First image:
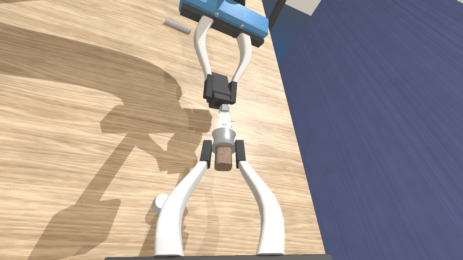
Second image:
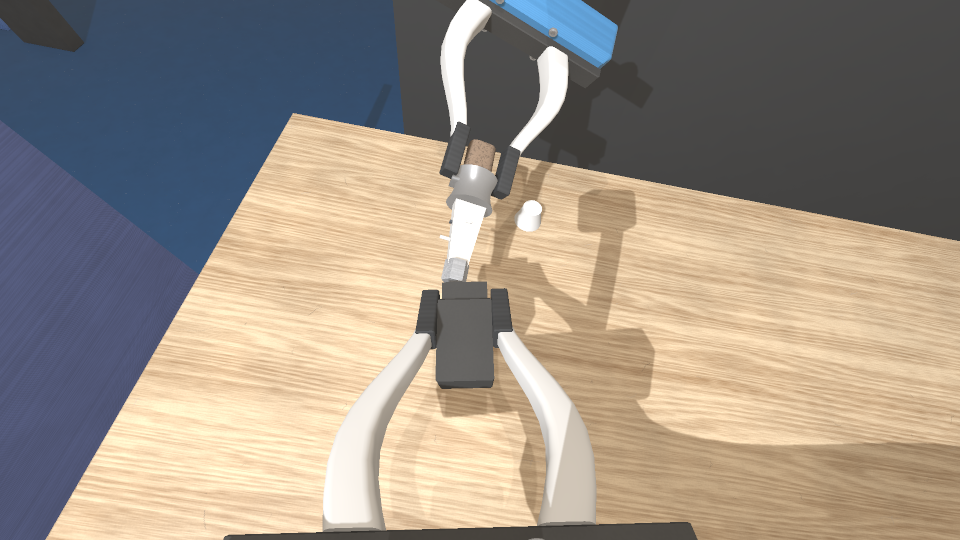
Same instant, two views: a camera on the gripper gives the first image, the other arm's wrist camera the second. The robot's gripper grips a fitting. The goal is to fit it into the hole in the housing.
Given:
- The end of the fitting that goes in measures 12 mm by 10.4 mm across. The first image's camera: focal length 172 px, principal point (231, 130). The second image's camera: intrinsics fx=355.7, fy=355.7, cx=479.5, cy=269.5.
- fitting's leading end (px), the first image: (224, 107)
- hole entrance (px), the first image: (219, 104)
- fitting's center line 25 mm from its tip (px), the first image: (224, 122)
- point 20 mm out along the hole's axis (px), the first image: (221, 117)
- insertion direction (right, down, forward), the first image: [-0.15, -0.83, 0.54]
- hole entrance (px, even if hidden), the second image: (465, 289)
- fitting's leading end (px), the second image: (453, 282)
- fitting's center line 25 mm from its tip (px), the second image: (463, 235)
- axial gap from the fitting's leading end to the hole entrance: 4 mm
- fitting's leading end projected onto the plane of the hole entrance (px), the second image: (453, 289)
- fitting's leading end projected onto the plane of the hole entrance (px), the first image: (224, 105)

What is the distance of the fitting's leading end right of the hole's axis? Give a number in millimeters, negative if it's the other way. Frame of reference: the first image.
5

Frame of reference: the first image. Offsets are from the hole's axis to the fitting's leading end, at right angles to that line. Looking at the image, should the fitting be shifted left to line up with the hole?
Yes

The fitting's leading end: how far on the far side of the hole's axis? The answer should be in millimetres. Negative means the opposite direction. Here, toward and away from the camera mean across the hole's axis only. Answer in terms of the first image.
3

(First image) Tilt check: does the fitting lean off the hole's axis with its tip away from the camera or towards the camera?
away

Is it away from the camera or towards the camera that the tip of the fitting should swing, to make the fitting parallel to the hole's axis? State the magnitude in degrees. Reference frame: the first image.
9° towards

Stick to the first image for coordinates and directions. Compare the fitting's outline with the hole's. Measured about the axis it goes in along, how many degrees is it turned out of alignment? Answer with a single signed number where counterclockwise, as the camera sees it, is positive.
+18 degrees

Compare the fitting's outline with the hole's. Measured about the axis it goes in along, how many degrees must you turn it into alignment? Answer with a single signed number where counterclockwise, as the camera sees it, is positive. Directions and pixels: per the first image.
-18 degrees

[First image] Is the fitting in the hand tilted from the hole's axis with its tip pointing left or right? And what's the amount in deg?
7° right

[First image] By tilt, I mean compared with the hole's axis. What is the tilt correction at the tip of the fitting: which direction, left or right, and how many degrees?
Left, 7°

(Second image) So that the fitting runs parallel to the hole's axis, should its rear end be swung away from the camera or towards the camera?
away

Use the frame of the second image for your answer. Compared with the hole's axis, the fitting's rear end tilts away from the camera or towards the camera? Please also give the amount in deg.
5° towards
